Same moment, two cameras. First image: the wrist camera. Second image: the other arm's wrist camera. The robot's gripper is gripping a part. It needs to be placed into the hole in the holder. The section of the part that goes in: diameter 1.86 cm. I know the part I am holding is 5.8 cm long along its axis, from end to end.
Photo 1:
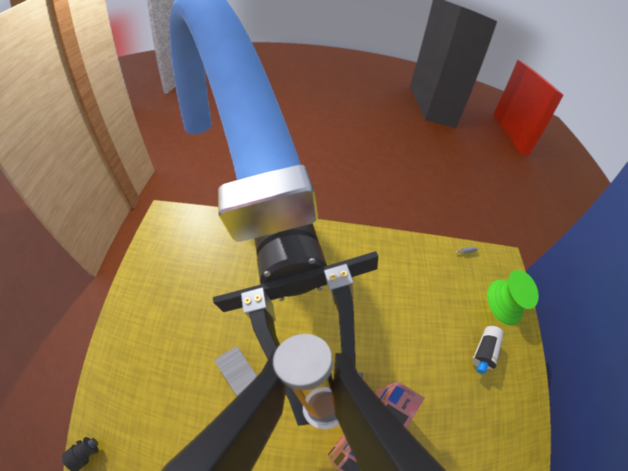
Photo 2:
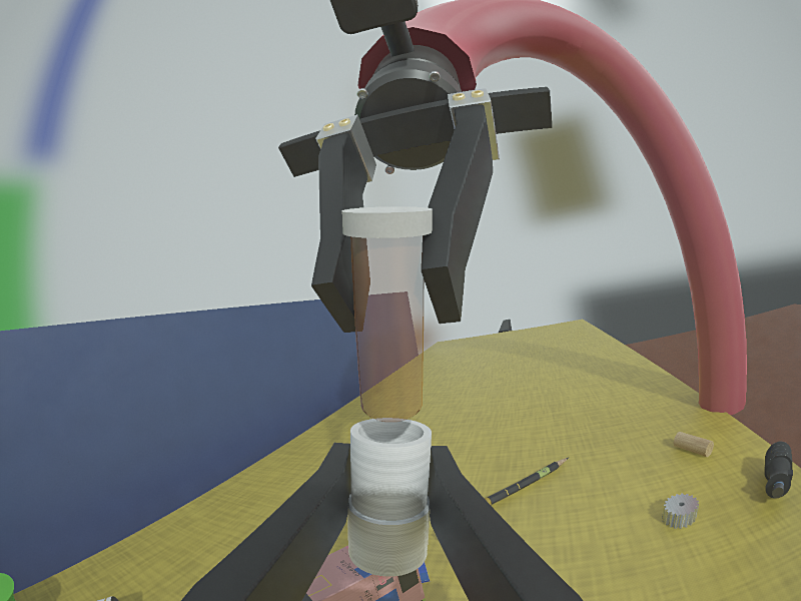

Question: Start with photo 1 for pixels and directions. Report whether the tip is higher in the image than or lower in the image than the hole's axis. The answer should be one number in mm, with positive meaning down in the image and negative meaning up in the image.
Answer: -3.2
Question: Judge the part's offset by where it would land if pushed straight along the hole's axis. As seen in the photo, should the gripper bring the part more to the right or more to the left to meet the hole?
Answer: It should bring it more to the right.
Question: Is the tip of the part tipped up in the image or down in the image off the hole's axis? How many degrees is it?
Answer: down, 18.5 deg
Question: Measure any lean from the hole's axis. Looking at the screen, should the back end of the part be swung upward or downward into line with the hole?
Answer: downward
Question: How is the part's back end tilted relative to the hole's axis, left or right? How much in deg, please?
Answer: left, 1.9 deg
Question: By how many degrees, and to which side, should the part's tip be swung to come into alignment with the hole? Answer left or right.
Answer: 1.9 degrees, left
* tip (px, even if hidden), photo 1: (321, 403)
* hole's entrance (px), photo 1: (324, 408)
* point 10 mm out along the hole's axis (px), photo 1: (323, 408)
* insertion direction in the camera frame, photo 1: [0.13, 0.55, 0.82]
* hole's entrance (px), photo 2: (391, 430)
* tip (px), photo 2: (391, 405)
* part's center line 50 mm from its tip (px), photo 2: (387, 239)
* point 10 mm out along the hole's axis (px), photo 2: (391, 401)
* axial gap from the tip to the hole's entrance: 9.7 mm
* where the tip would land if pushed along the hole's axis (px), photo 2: (390, 434)
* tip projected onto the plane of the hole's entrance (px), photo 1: (323, 402)
